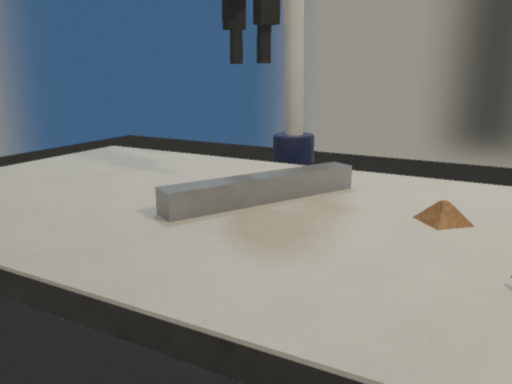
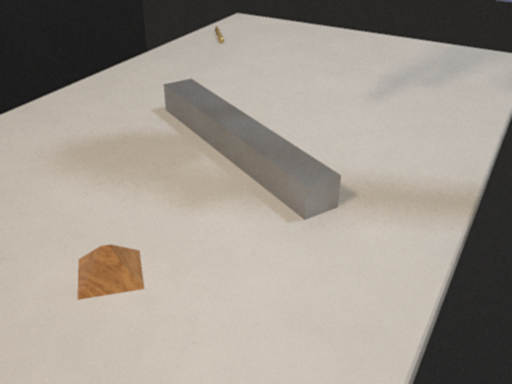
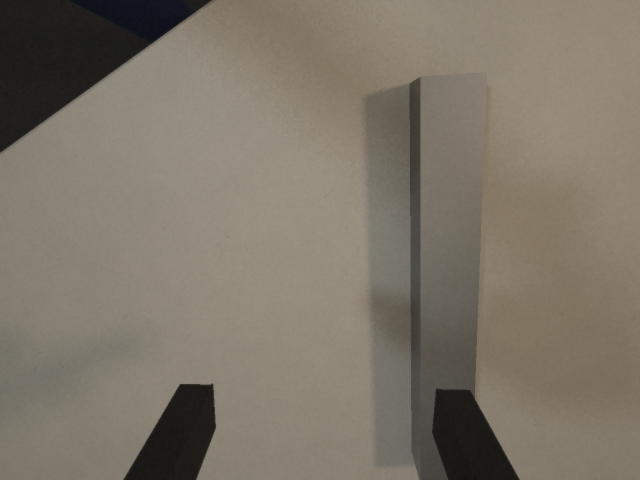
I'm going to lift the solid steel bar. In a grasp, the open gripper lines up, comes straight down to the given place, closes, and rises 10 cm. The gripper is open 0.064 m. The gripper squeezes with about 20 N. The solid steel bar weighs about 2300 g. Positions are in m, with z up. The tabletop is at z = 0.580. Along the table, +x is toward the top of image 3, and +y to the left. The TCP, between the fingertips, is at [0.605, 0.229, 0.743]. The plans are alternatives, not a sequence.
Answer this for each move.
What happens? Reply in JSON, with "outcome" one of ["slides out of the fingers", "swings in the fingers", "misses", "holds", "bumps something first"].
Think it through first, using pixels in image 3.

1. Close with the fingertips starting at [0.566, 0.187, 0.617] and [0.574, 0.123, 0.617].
Open fingertips: [395, 332] and [502, 321]
Their height above the table: 0.037 m
Way in: clear.
Between the pads: nothing. They close 0.006 m short of it.
Answer: {"outcome": "misses"}

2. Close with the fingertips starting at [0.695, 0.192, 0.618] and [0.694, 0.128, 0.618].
Open fingertips: [396, 110] and [518, 111]
Their height above the table: 0.038 m
Way in: clear.
Between the pads: nothing. They close 0.007 m short of it.
Answer: {"outcome": "misses"}
